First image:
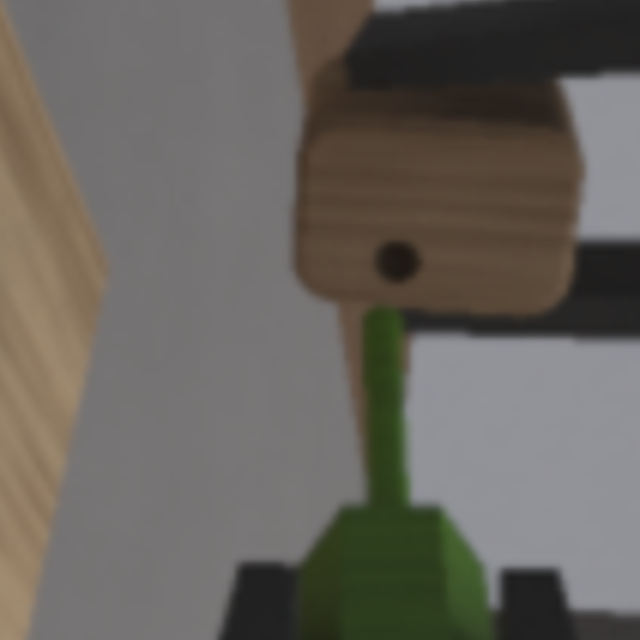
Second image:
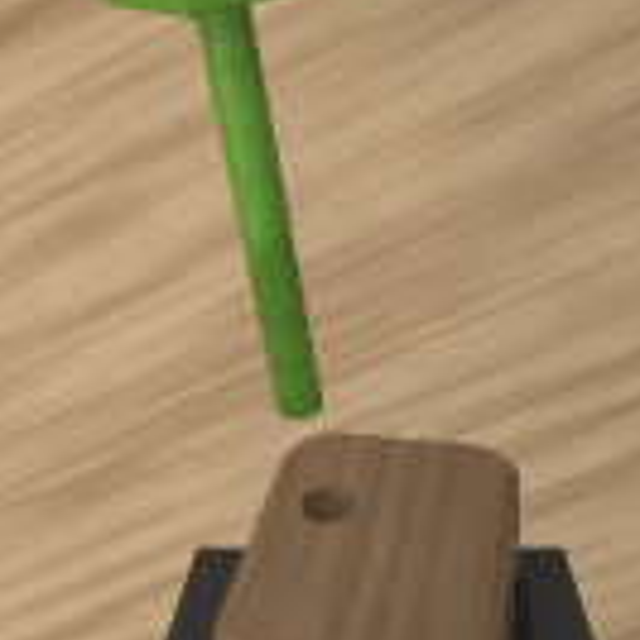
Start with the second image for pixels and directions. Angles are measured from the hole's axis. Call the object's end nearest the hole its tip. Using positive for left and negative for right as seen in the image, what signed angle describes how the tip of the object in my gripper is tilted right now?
-5°
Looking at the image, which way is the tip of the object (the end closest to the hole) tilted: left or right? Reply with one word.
right
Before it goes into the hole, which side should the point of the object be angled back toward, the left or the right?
It should be angled back toward the left.
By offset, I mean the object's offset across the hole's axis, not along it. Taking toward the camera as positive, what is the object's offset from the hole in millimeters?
-2.2 mm
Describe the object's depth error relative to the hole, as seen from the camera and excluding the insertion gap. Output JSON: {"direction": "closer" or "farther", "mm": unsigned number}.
{"direction": "farther", "mm": 2.2}
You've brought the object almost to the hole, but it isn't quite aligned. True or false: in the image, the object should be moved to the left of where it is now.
False
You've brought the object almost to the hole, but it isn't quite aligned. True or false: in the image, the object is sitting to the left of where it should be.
True
